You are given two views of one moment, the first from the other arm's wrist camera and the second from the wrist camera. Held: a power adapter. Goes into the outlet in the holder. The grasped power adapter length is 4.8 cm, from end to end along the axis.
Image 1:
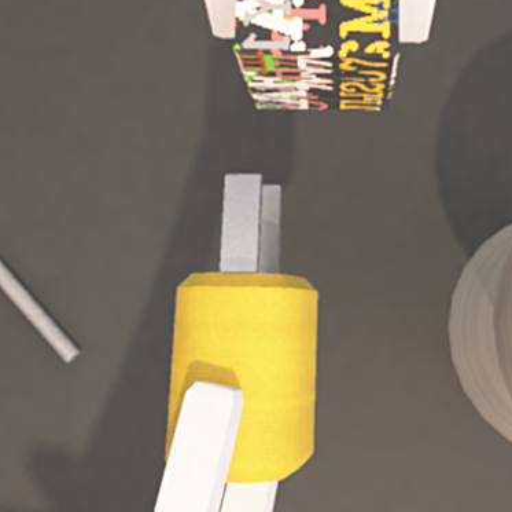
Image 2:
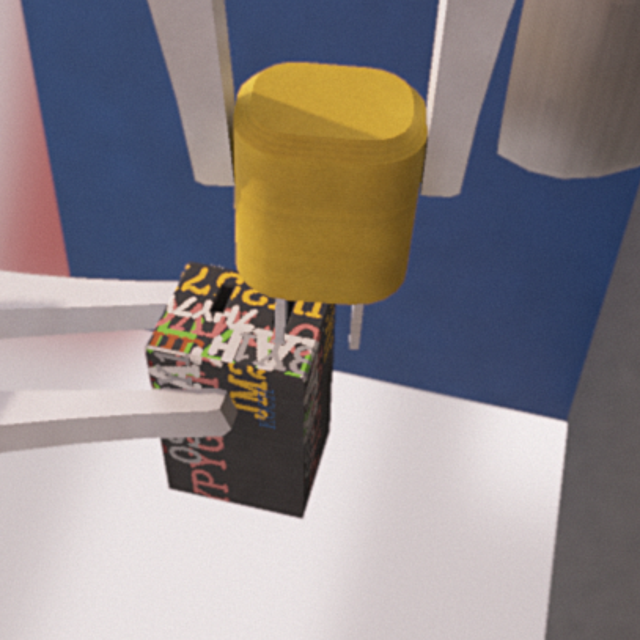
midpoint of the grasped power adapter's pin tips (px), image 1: (255,179)
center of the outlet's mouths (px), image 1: (340,87)
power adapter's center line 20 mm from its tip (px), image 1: (249,293)
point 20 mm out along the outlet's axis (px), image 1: (337,207)
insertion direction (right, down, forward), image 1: [0.02, -0.96, 0.28]
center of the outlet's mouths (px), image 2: (253,304)
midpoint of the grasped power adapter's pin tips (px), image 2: (317,334)
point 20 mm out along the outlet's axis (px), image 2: (250,228)
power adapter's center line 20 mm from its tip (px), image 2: (323,250)
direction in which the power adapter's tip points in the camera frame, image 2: [-0.08, 0.70, 0.71]
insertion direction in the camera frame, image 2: [-0.05, 0.70, 0.71]
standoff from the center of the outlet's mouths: 12.6 mm
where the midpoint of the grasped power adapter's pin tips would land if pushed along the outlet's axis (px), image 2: (316,380)
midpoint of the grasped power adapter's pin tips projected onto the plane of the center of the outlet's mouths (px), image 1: (258,111)

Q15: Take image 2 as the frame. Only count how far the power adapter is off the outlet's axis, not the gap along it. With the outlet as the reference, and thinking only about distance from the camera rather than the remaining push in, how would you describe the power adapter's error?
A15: Closer to the camera than the target

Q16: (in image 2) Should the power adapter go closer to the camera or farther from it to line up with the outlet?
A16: Farther

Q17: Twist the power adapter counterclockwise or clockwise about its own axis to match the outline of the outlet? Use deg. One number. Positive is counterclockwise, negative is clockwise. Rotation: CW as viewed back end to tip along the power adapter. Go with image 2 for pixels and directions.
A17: -11.1

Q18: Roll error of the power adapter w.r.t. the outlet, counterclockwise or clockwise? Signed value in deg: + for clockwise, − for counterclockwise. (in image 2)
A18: -11.1

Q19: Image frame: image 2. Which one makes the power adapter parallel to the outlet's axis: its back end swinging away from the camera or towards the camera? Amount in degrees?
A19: 0.3° away
